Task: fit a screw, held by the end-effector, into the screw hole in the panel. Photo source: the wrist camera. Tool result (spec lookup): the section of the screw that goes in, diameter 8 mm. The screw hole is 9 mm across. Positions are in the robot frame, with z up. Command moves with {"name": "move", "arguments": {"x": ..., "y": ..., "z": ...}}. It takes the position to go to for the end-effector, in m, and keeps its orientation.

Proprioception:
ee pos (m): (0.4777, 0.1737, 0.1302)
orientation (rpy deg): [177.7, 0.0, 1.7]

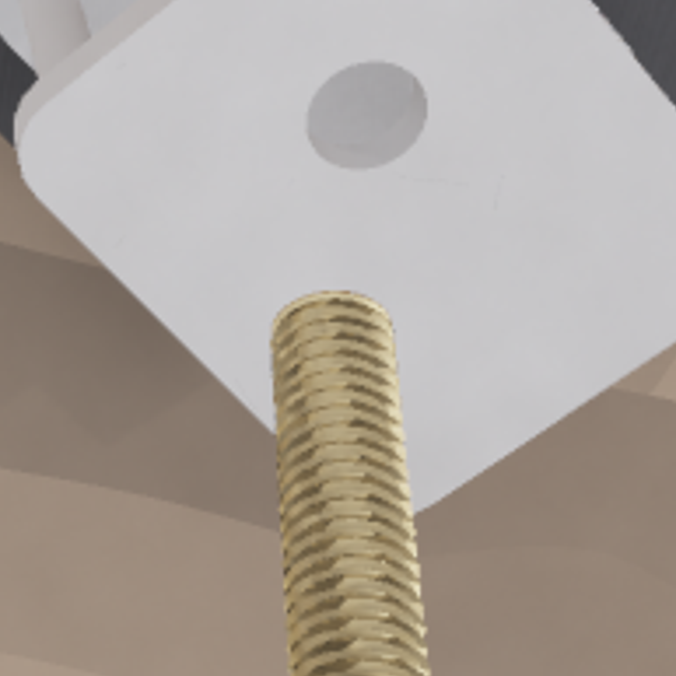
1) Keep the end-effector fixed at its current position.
{"name": "move", "arguments": {"x": 0.4777, "y": 0.1737, "z": 0.1302}}

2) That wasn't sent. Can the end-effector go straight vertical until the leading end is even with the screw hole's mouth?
{"name": "move", "arguments": {"x": 0.4777, "y": 0.1737, "z": 0.1035}}
